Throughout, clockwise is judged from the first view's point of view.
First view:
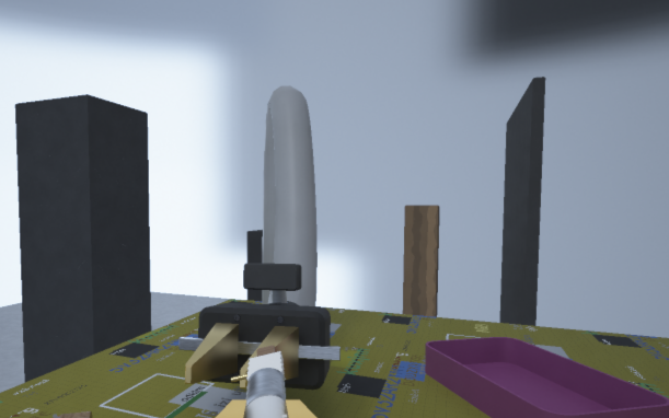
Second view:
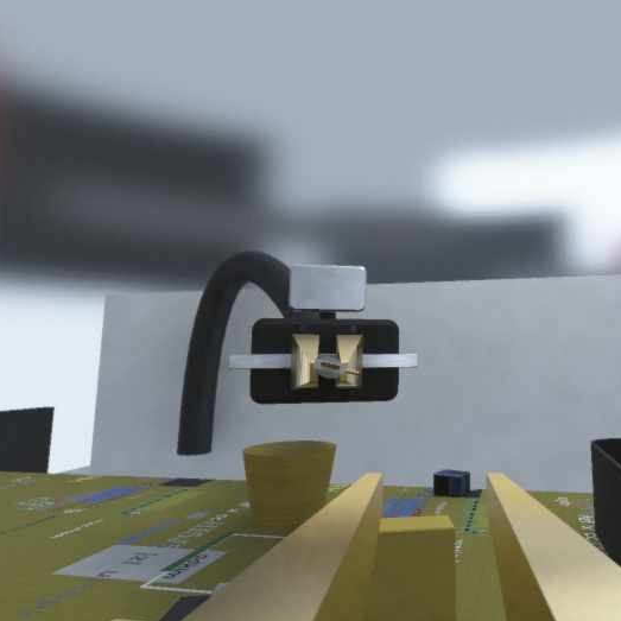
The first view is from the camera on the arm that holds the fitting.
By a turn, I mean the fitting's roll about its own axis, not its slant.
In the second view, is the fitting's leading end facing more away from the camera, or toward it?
toward

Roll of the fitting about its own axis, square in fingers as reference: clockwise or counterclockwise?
counterclockwise

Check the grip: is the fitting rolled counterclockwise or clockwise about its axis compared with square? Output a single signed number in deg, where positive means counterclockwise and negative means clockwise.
+13.7
